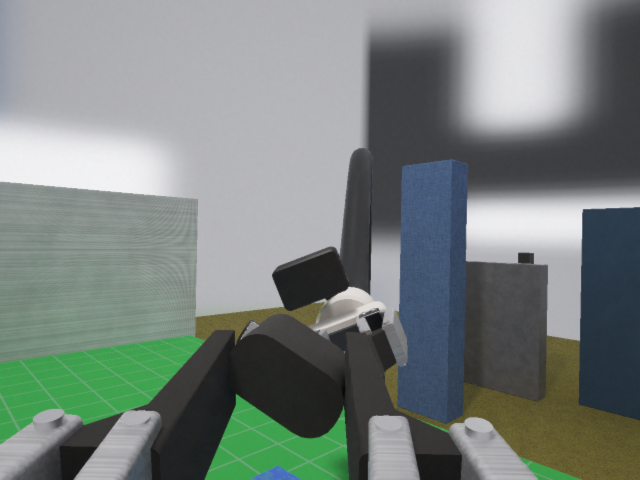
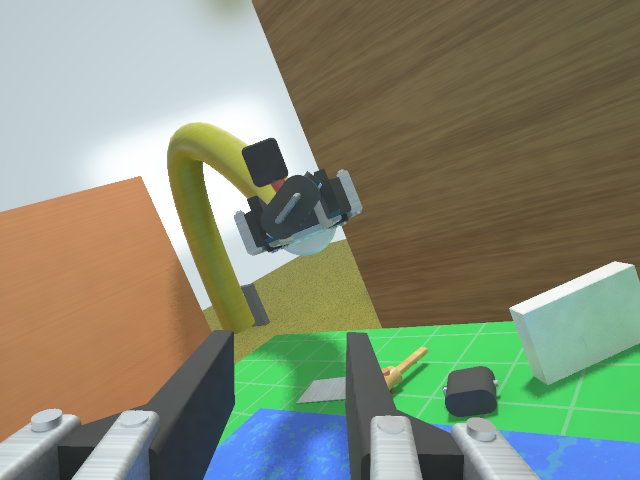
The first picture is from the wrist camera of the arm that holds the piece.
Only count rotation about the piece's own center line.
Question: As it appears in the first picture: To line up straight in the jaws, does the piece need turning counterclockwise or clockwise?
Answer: Counterclockwise
